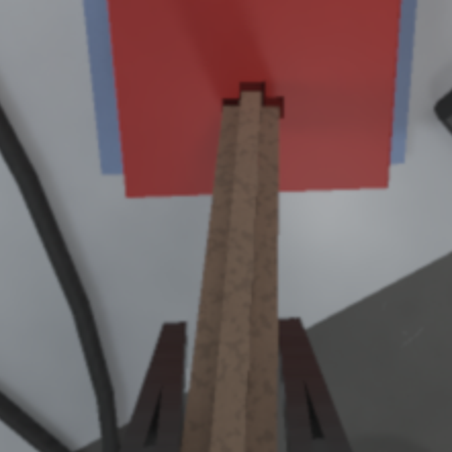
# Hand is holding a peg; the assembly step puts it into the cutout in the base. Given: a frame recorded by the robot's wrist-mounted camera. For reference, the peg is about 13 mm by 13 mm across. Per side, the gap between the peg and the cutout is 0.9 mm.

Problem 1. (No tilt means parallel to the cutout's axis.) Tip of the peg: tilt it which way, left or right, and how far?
5° to the left
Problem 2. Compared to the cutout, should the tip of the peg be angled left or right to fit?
Left.
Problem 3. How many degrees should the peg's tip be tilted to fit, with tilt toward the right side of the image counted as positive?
-5°
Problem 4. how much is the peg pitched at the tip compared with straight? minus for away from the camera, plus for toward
+5°
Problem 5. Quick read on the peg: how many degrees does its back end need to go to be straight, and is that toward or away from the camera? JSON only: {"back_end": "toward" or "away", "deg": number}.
{"back_end": "toward", "deg": 5}
